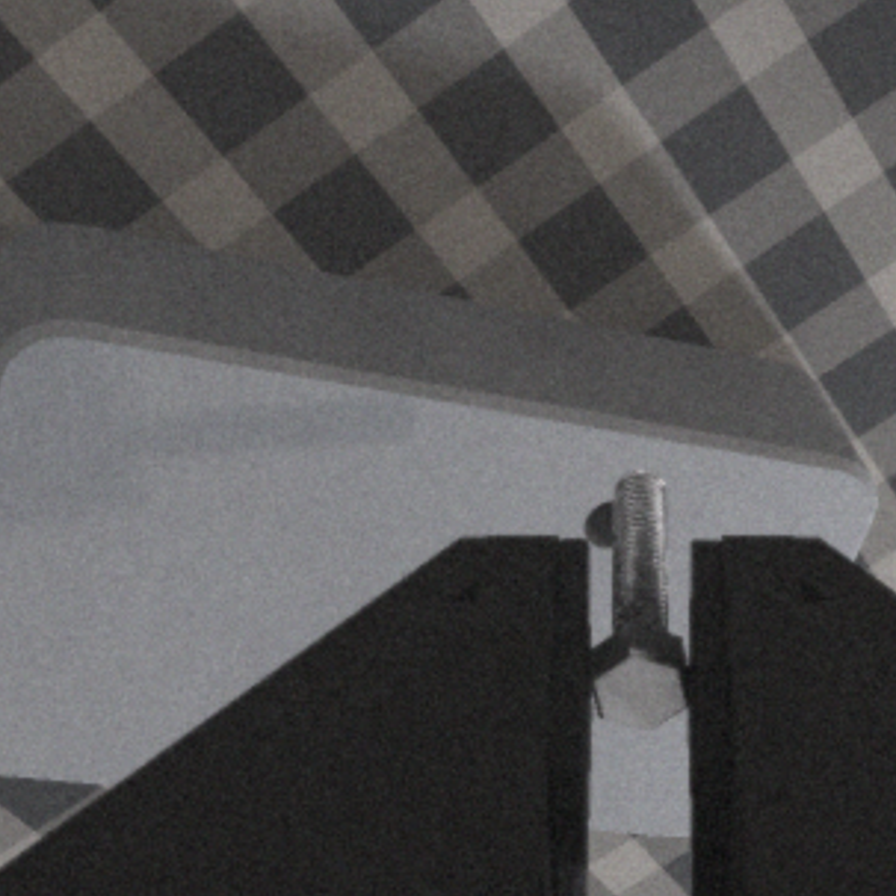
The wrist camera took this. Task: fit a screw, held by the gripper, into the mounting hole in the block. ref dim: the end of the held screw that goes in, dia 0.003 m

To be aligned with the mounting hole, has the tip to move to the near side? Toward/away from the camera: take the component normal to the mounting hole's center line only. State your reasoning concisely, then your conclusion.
Tip at (640, 490), mounting hole at (613, 524)
Gap along the axis ≈ 9.5 mm
Pushed straight in, it lands at (603, 403)
Its miss has a component of 115.8 px to the near side
Scale that way ≈ 13.42 px/mm
Offset = 115.8 / 13.42 = 8.6 mm
So: No
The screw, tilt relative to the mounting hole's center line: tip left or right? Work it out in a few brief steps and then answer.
Tip at (640, 490)
10 mm back along its center line: (640, 598)
If it were straight, that would be at (685, 595)
The difference has a component of 42.7 px left
At about 19.26 px/mm, that's 42.7 / 19.26 = 2.2 mm
Its rear end leans asin(2.2 / 10) = 13° that way, so its tip points right
So: Right
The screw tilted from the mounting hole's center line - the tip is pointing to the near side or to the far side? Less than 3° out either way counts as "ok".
Far side
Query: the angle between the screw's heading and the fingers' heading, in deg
0
